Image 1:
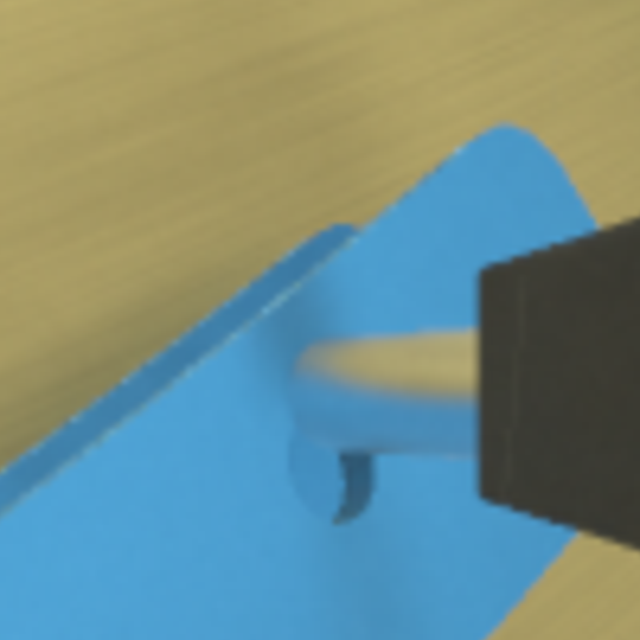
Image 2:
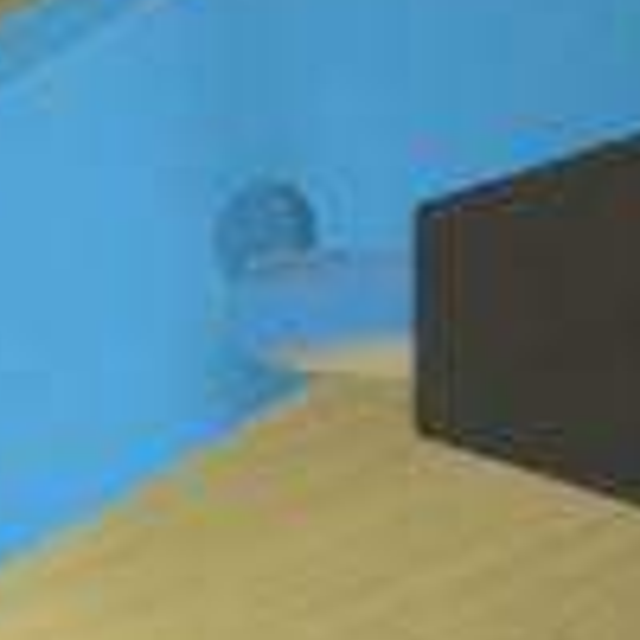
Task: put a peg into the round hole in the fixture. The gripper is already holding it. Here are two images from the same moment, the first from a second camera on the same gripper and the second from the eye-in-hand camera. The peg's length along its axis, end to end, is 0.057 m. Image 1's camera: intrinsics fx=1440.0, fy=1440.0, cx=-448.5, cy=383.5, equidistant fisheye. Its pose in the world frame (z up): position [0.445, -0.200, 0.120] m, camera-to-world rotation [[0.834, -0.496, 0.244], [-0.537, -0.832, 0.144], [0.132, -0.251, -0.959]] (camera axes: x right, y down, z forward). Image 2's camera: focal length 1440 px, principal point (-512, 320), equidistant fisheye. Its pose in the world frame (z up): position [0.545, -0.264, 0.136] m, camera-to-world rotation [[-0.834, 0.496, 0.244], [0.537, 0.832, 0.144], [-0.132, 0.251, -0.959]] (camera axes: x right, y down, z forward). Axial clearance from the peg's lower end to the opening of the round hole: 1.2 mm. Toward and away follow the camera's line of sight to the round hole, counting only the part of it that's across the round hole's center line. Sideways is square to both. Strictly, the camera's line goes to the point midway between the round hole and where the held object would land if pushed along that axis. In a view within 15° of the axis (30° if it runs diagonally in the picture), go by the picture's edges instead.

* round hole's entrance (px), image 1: (332, 466)
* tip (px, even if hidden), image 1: (330, 393)
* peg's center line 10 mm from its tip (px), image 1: (399, 393)
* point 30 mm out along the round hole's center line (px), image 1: (611, 363)
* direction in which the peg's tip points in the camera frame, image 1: [0.00, 0.00, 1.00]
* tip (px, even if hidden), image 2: (266, 310)
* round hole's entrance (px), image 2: (266, 237)
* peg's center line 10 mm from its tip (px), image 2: (335, 310)
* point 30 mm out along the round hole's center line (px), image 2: (450, 341)
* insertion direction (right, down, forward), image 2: [0.13, -0.25, 0.96]
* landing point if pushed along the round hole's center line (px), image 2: (261, 307)
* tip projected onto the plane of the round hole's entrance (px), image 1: (321, 396)
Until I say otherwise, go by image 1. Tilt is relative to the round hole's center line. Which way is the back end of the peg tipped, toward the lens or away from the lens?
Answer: Toward the lens
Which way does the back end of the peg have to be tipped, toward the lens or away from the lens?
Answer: Away from the lens
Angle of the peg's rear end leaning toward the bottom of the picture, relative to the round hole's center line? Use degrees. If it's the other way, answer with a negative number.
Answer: 12
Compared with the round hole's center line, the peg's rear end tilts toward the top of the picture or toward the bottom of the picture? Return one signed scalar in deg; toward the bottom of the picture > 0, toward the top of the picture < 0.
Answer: 12
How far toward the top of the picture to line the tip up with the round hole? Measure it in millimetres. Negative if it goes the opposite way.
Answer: -5.3
